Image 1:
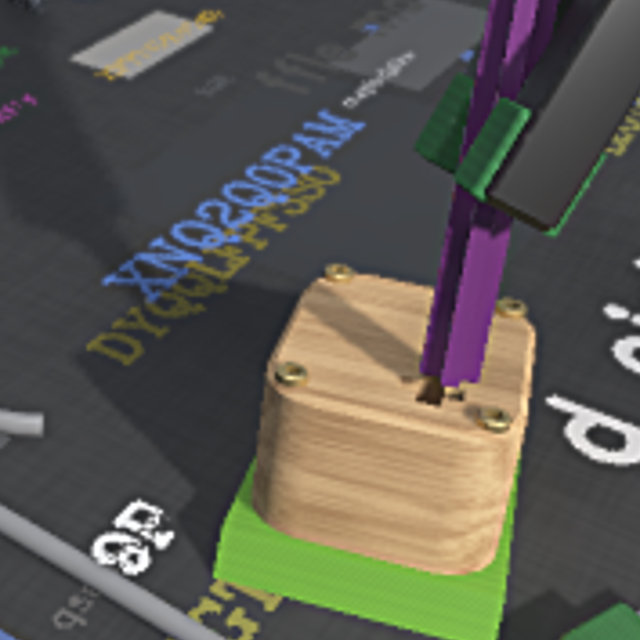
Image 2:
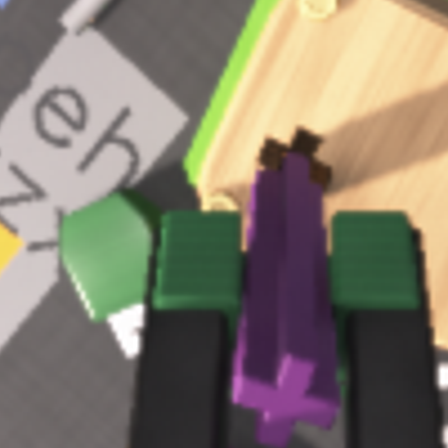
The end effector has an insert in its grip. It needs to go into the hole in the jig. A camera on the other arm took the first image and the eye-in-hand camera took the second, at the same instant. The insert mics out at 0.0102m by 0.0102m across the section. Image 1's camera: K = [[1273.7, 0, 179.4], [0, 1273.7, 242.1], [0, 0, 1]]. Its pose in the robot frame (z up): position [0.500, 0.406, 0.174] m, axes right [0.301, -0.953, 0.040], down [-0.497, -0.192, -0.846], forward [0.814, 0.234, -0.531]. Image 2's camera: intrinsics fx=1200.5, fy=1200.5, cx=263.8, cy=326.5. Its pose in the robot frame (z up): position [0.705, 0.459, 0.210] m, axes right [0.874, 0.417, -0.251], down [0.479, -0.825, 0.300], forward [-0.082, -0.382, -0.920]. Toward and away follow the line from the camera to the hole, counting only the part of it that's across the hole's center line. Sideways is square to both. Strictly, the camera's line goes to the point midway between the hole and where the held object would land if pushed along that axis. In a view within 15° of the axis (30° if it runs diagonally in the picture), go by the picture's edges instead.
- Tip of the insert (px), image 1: (448, 376)
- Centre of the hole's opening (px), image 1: (431, 388)
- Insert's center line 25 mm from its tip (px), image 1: (475, 240)
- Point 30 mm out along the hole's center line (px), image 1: (461, 232)
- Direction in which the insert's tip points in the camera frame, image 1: [-0.12, 0.95, 0.30]
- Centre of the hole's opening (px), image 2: (295, 165)
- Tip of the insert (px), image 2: (286, 185)
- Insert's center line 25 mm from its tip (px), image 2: (286, 243)
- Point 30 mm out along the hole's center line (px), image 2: (271, 221)
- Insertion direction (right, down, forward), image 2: [0.13, -0.36, 0.92]
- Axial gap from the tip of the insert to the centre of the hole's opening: 3.0 mm
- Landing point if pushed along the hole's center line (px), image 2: (288, 180)
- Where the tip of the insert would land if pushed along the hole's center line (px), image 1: (445, 391)
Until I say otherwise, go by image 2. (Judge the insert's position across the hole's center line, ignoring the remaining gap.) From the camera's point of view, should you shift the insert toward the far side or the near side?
The near side
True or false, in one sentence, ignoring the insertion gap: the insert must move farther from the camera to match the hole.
False, it must not move farther from the camera.
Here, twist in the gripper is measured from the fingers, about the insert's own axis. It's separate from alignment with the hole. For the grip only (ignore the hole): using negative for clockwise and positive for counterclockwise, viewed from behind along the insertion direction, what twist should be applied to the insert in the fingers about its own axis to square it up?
18°
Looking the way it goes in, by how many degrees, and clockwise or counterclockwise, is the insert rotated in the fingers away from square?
It's rotated 18° clockwise away from square.
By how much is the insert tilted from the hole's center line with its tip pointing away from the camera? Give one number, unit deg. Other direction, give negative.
0
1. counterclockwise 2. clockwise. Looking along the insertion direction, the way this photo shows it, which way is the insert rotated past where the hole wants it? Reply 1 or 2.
1
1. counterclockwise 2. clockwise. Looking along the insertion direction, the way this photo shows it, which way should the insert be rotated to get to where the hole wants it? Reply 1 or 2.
2
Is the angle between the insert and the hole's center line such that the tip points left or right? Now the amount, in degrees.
7 deg left
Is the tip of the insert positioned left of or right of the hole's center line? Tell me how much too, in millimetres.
0.1 mm left
